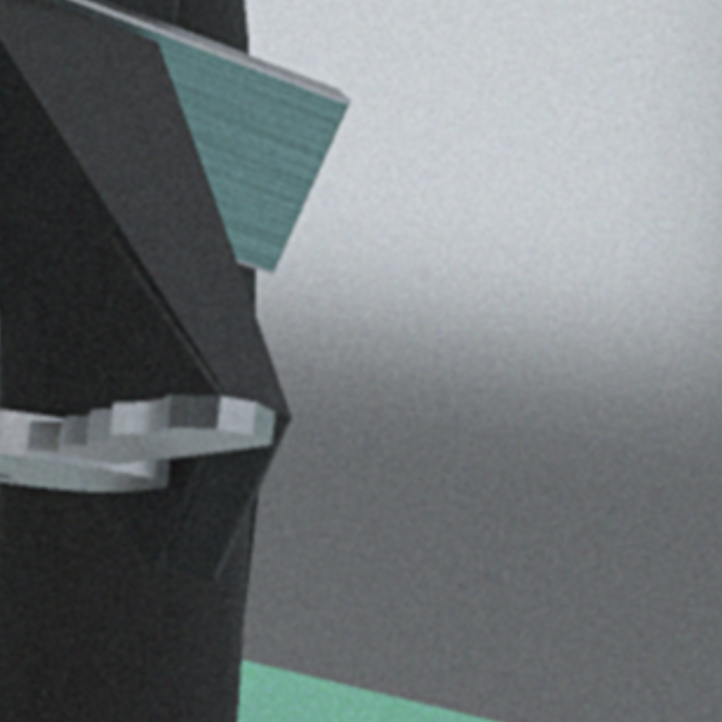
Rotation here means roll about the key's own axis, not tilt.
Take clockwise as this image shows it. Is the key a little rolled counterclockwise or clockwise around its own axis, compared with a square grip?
Counterclockwise
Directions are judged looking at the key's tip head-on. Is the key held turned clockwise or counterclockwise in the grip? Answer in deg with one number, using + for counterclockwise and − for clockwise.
8
